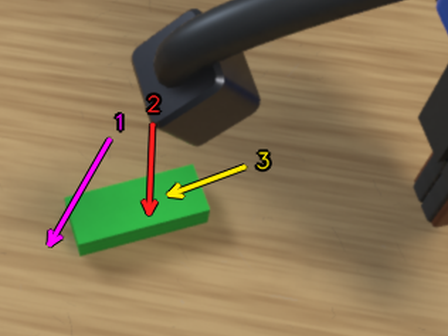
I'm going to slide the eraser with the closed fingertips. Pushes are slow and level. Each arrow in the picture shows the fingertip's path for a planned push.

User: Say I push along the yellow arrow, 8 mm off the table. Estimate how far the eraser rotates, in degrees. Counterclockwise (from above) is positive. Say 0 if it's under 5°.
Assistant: 0
